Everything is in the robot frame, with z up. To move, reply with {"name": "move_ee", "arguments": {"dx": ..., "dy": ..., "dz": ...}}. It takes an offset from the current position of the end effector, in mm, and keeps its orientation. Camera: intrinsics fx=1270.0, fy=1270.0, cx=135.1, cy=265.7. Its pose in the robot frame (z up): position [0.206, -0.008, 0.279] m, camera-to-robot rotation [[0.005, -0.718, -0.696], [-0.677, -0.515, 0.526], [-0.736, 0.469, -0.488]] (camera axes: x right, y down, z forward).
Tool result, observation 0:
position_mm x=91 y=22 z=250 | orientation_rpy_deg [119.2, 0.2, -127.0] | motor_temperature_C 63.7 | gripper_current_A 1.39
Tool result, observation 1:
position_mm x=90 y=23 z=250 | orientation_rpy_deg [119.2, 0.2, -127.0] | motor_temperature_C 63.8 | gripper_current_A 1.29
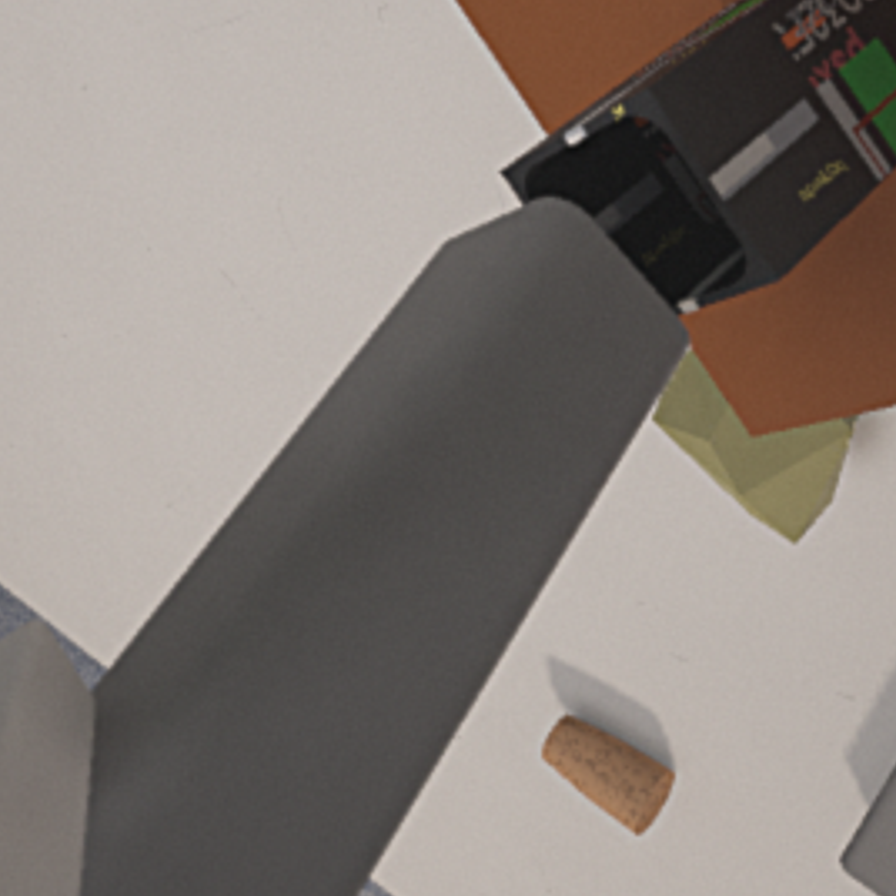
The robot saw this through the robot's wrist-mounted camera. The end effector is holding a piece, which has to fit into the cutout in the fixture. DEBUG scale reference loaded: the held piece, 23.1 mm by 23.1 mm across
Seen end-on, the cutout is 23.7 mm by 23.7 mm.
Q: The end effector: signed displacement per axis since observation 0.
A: x=-1 y=1 z=0
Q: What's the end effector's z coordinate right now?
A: 250
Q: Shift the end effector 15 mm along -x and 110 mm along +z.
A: {"name": "move_ee", "arguments": {"dx": -15, "dy": 0, "dz": 110}}
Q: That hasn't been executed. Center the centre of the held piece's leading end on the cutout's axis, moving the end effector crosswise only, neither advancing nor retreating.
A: {"name": "move_ee", "arguments": {"dx": -4, "dy": 3, "dz": 0}}
